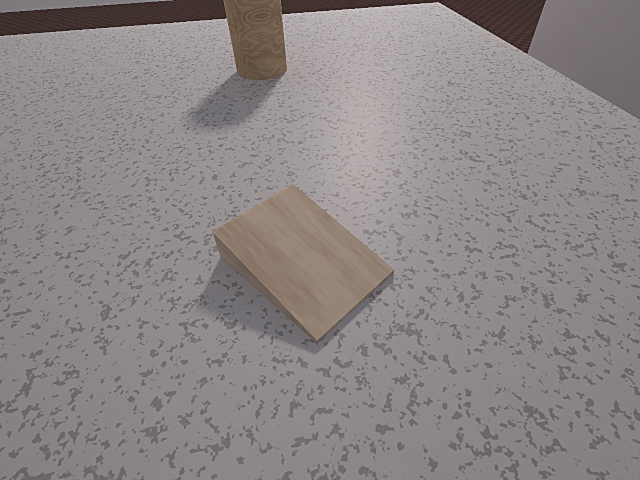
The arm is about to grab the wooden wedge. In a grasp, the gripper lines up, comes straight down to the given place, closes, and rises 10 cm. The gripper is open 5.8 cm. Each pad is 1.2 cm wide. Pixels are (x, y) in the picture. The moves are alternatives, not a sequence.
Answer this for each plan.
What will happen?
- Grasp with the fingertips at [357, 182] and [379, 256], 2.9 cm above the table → The fingers miss it, and close on air.
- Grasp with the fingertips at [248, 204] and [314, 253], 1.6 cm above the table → It slips out of the fingers as they lift.
